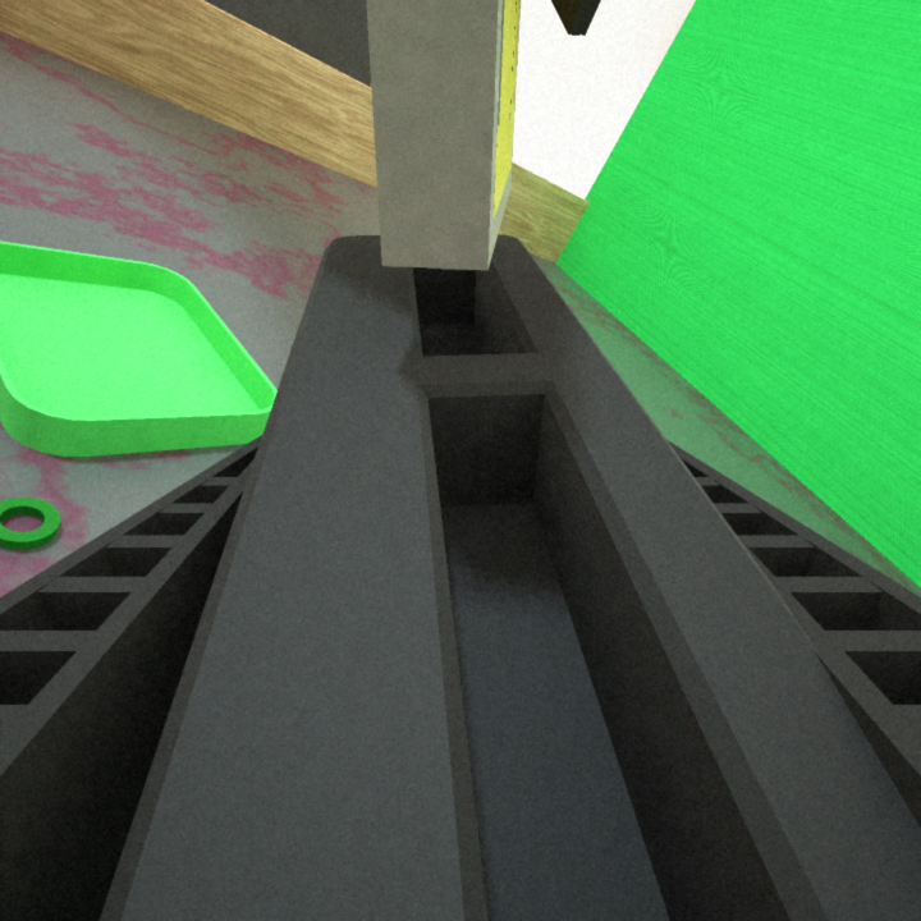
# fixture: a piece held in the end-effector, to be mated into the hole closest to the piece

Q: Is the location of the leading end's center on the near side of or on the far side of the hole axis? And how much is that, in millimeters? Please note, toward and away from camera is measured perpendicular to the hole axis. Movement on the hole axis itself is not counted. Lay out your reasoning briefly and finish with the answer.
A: Leading end at [461, 217], hole at [456, 284]
Gap along the axis ≈ 13.7 mm
Pushed straight in, it lands at [460, 293]
Its miss has a component of 8.8 px to the near side
Scale that way ≈ 1.63 px/mm
Offset = 8.8 / 1.63 = 5.4 mm
Final answer: near side, 5.4 mm
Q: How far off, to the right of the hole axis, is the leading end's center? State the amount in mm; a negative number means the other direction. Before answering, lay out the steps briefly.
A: Leading end at [461, 217], hole at [456, 284]
Gap along the axis ≈ 13.7 mm
Pushed straight in, it lands at [460, 293]
Its miss has a component of 4.8 px right
Scale that way ≈ 5.11 px/mm
Offset = 4.8 / 5.11 = 0.9 mm
Final answer: +0.9
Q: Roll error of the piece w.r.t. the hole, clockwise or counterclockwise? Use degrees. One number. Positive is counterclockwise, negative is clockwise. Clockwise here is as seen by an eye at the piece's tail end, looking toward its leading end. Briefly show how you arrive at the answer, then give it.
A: Across its leading end, its midline runs from [422, 216] to [502, 219]
Matched to the hole, that would run from [421, 218] to [501, 217]
So it's rolled about 13° clockwise
Final answer: -13
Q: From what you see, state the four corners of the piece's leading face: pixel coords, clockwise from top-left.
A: [446, 185], [510, 188], [487, 271], [382, 266]
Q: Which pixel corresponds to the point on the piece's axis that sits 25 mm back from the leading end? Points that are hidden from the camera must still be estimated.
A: [464, 48]
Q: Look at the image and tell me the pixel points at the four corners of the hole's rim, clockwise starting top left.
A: [410, 243], [476, 242], [528, 349], [423, 352]
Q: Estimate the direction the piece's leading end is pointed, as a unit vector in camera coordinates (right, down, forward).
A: [-0.01, 0.83, 0.56]
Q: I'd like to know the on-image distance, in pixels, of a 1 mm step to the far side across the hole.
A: 1.6
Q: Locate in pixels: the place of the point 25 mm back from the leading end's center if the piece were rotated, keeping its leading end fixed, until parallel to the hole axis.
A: [464, 48]
